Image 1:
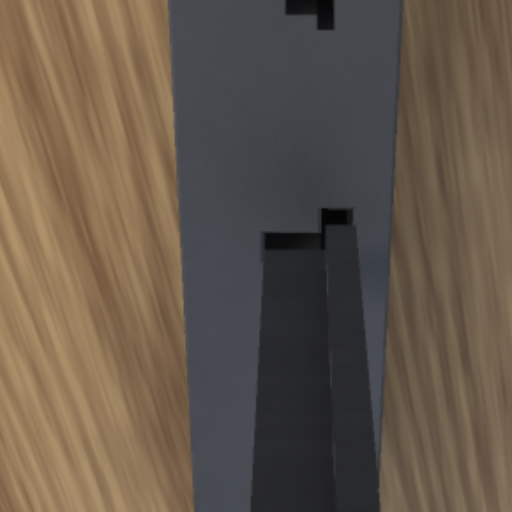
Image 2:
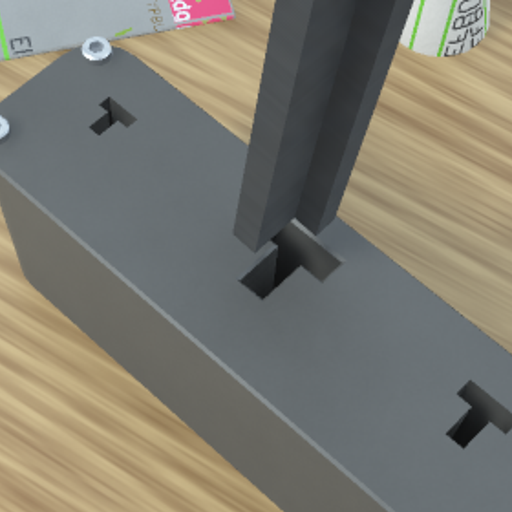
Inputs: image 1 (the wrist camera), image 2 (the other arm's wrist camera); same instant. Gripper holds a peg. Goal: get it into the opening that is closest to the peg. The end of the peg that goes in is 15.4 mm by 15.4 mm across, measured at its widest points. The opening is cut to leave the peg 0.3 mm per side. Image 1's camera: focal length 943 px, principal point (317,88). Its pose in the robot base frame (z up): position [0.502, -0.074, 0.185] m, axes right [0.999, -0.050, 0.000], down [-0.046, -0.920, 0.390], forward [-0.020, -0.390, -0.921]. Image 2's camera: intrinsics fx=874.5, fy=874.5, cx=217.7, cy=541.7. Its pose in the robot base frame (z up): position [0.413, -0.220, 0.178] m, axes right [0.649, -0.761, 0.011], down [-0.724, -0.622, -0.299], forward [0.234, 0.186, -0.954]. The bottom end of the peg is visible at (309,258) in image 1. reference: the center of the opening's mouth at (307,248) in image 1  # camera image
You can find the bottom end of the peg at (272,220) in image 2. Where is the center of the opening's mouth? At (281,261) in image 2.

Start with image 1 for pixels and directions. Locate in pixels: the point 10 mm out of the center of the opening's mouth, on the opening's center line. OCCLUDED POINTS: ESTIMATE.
(307,280)
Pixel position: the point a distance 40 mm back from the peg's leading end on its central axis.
(312,448)
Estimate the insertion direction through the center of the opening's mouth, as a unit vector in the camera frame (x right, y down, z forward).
[0.00, -0.39, 0.92]
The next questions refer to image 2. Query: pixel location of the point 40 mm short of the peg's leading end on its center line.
(318,37)
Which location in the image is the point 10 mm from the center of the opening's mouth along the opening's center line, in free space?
(285,226)
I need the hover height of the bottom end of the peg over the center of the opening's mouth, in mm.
8.3 mm
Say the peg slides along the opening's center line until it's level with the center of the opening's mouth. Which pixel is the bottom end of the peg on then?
(269,249)
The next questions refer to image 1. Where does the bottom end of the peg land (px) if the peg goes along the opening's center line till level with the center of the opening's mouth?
(310,232)
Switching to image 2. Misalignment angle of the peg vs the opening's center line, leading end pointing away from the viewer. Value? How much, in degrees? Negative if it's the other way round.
2
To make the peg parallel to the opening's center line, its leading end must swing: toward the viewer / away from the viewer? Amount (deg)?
toward, 2°
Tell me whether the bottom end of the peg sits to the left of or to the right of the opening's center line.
left
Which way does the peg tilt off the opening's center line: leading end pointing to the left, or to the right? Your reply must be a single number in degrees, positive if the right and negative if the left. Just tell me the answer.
-5
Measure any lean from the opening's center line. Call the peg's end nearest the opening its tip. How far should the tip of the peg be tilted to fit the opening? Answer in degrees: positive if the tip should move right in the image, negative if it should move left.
+5°
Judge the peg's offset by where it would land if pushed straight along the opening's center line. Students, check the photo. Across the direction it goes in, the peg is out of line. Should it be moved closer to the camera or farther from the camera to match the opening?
Closer
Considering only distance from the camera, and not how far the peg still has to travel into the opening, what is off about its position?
It is too far from the camera
